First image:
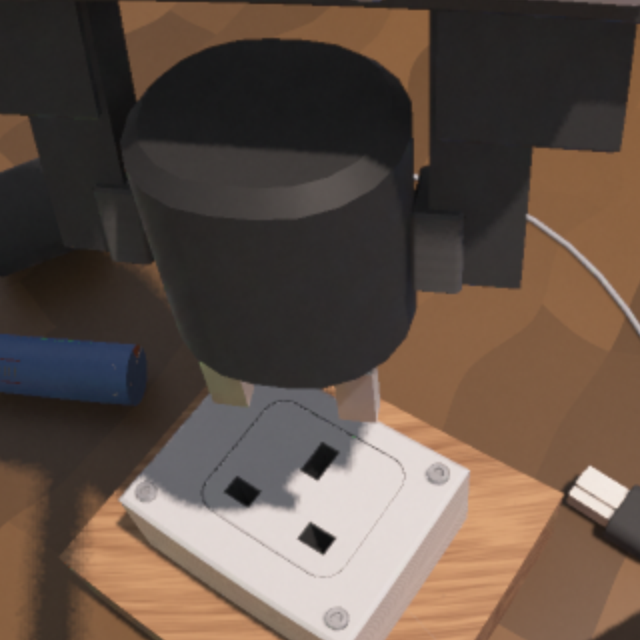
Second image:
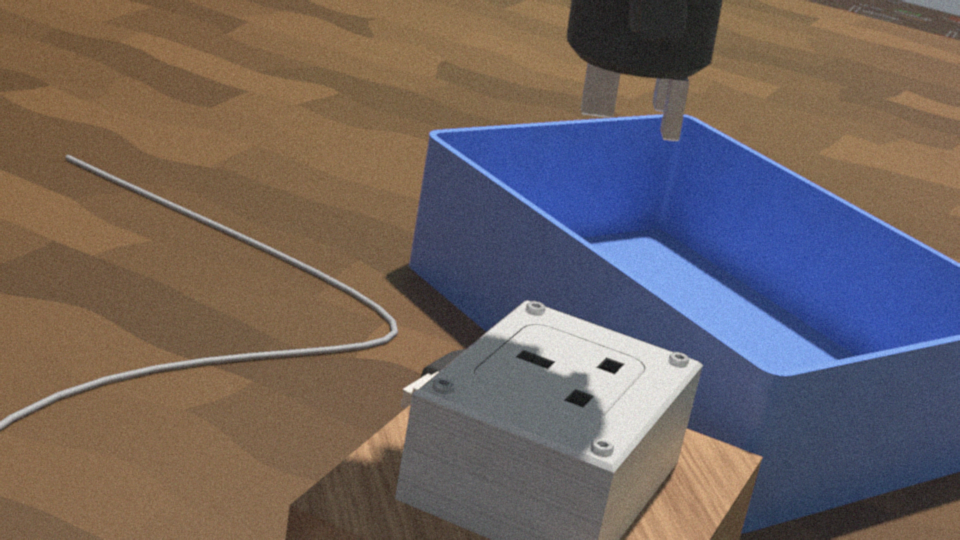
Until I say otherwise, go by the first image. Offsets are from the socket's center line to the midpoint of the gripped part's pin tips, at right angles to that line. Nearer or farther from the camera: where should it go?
farther
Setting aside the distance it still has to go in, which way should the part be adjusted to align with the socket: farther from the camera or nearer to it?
Farther
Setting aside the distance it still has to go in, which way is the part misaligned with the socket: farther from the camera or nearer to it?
Nearer
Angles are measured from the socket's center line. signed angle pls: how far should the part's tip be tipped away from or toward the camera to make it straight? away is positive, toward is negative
+2.2°
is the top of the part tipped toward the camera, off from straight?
no
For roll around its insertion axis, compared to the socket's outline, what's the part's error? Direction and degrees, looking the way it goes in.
Counterclockwise 24.7°
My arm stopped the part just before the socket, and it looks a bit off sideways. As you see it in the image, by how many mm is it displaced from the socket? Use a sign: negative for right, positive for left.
-7.7 mm
